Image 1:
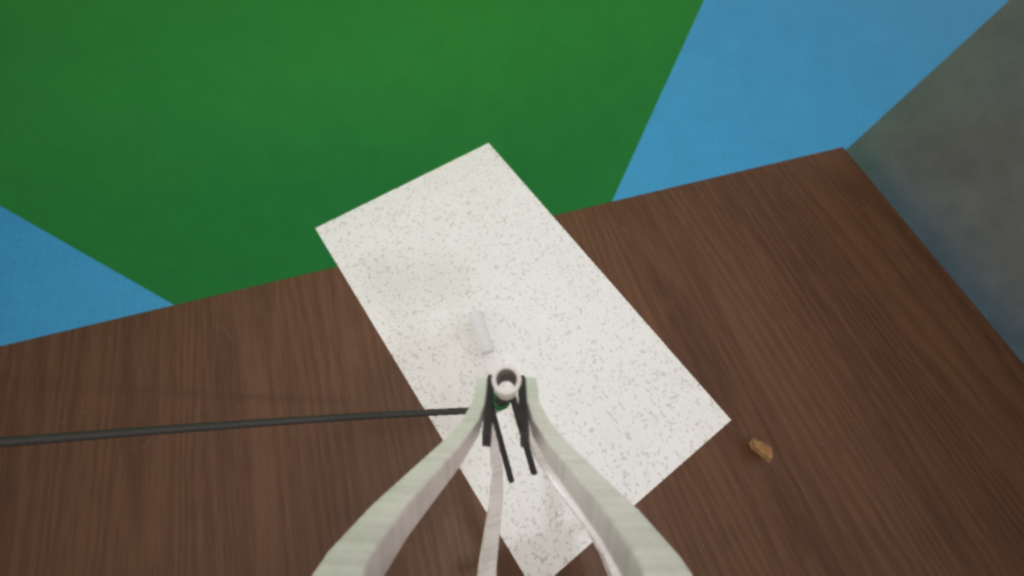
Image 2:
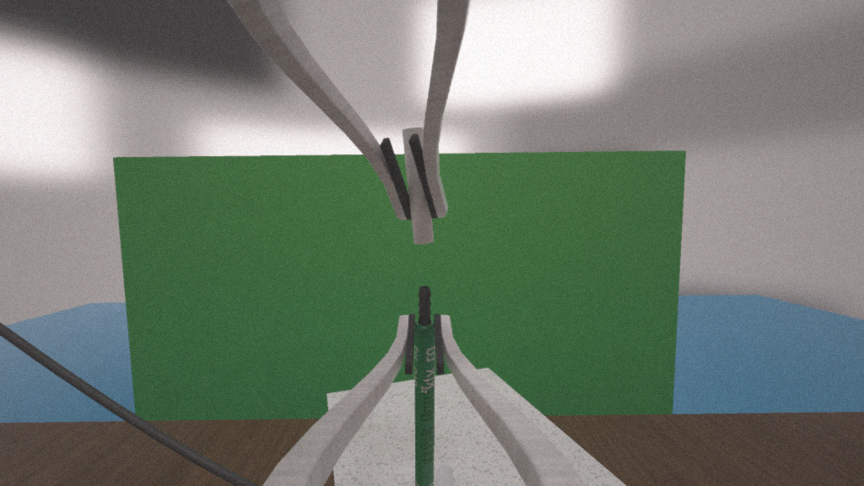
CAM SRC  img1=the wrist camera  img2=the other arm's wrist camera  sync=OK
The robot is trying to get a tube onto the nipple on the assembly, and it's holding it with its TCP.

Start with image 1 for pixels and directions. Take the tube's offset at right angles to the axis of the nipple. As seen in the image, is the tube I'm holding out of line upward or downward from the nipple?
upward
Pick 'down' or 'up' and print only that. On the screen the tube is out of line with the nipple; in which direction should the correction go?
down
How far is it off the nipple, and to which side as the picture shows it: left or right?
0.8 mm to the left
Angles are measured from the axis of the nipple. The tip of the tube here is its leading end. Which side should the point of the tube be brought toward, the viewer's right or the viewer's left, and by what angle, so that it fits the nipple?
The viewer's left, 5°
